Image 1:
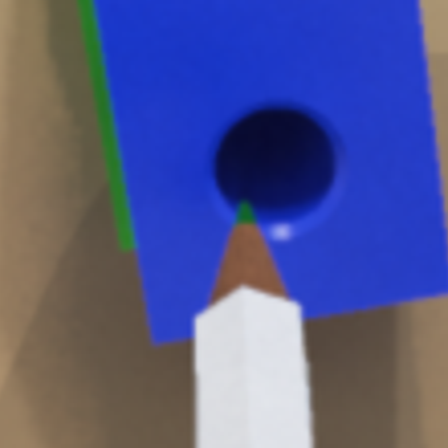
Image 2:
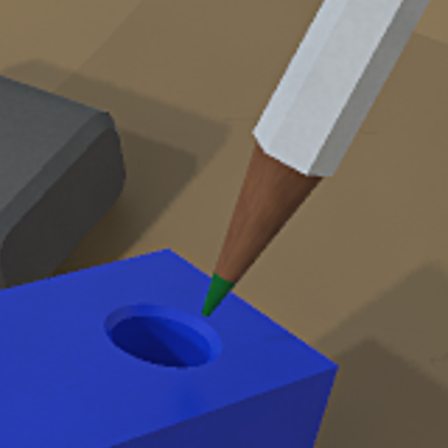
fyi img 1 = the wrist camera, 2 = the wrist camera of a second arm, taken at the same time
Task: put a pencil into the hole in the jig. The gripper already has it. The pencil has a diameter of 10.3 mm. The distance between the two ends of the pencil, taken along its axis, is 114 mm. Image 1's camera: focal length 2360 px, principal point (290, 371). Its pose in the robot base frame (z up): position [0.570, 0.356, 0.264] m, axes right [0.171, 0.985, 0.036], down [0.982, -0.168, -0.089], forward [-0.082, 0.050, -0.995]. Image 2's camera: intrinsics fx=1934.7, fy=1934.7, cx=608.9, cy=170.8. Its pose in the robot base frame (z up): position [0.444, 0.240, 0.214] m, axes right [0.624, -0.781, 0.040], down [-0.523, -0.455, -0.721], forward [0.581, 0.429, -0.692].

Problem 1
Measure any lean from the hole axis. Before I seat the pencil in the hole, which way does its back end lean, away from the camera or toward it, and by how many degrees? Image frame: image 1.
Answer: Away from the camera, by 12 degrees.

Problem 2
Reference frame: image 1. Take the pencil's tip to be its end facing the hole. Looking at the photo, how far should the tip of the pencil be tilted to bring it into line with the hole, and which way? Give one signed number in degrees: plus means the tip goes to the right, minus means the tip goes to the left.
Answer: -8°

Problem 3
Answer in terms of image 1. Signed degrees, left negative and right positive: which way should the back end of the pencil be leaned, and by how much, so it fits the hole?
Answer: +8°
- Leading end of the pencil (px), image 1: (244, 207)
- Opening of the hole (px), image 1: (276, 170)
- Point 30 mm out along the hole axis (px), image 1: (313, 269)
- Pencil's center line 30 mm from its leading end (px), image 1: (253, 389)
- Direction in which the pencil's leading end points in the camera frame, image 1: [-0.04, -0.56, 0.82]
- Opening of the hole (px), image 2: (163, 335)
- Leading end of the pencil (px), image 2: (205, 314)
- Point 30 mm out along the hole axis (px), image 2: (225, 107)
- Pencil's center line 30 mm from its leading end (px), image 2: (325, 95)
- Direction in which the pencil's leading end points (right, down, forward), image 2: [-0.50, 0.84, 0.21]
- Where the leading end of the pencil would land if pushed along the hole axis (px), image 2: (196, 347)
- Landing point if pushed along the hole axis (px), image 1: (240, 193)

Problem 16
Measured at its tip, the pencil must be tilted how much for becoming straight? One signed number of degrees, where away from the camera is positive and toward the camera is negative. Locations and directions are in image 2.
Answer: +7°

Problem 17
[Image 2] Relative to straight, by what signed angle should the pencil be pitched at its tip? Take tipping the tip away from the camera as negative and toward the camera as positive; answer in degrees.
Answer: -7°

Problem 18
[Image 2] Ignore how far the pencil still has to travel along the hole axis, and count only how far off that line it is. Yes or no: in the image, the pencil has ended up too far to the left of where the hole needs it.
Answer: No

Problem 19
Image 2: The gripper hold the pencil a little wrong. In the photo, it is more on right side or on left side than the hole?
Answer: Right side
